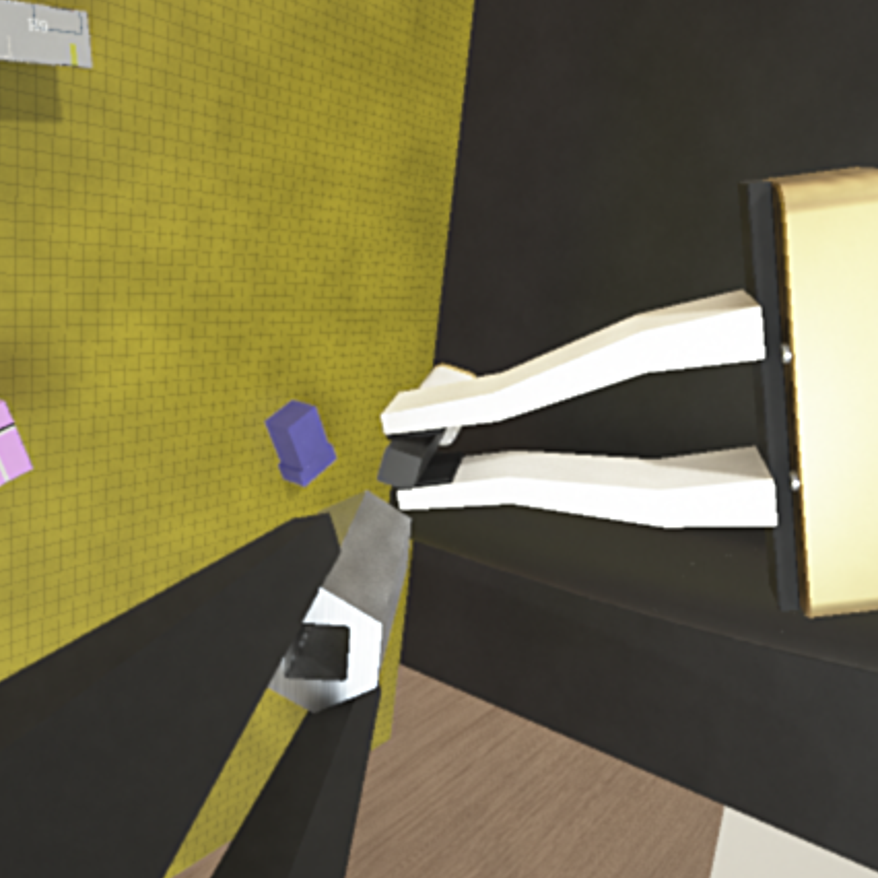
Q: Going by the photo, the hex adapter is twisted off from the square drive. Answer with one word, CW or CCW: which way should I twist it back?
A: CW
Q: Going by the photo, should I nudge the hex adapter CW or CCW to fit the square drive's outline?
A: Nudge it 12° CW.
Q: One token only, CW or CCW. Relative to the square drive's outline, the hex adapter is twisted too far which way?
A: CCW
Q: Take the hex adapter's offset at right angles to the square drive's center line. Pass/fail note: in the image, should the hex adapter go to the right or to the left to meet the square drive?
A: To the left
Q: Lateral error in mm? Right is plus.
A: 1.8 mm
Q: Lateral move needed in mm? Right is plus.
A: -1.8 mm
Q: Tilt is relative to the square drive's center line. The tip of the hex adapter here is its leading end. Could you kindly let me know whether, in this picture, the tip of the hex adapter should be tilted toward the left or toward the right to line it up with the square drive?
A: The tip should be tilted toward the right.
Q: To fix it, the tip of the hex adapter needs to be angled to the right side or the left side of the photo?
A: It needs to be angled to the right side.
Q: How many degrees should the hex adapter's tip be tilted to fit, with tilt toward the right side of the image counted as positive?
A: 7°
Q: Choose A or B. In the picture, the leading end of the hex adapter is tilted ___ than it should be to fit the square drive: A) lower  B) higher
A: A
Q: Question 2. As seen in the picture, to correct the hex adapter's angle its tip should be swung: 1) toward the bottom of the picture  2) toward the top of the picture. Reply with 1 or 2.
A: 2
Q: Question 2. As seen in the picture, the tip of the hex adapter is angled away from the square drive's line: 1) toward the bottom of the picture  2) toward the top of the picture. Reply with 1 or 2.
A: 1
